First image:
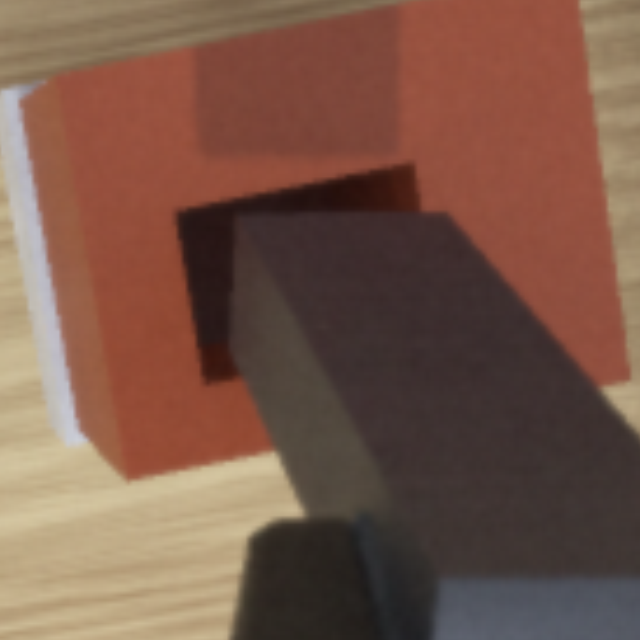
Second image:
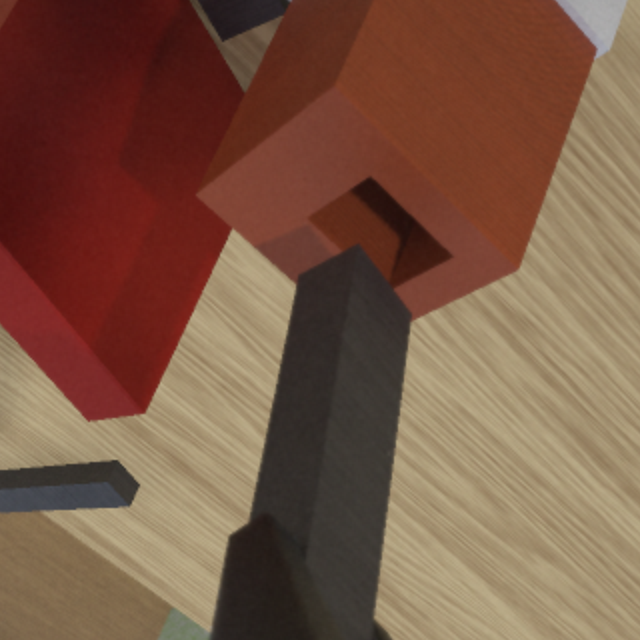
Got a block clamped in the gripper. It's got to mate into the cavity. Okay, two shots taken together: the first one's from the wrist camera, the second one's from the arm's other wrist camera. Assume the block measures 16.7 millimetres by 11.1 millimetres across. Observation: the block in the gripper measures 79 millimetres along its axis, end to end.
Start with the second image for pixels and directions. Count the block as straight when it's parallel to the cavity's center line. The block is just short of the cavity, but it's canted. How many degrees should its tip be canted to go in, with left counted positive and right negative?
-9°
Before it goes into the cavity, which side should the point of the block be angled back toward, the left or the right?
It should be angled back toward the right.
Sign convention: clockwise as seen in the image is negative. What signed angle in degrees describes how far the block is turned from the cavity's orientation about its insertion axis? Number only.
-11
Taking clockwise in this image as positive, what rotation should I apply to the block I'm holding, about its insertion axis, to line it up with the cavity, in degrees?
-11°
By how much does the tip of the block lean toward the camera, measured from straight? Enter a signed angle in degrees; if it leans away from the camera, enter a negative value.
-10°
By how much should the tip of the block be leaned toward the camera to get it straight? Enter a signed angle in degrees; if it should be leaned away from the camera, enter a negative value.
10°
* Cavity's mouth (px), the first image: (308, 274)
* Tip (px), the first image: (336, 281)
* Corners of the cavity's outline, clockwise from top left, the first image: (173, 210), (414, 161), (441, 338), (203, 386)
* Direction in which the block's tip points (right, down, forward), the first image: [0.01, -0.42, 0.91]
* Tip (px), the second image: (355, 294)
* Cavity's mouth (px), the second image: (379, 237)
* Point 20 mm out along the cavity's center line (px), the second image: (341, 327)
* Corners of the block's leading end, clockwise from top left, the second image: (298, 274), (358, 242), (412, 313), (352, 341)
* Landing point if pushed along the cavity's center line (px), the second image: (379, 236)
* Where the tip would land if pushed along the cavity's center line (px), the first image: (309, 276)
